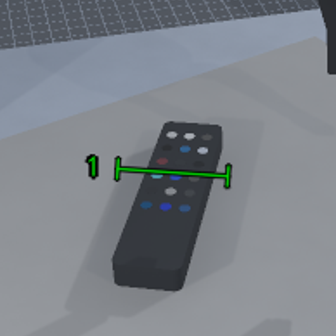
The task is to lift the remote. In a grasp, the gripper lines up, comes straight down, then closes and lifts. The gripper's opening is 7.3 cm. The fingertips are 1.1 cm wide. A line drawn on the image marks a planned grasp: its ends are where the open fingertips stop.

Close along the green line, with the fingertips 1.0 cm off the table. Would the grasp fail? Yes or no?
No
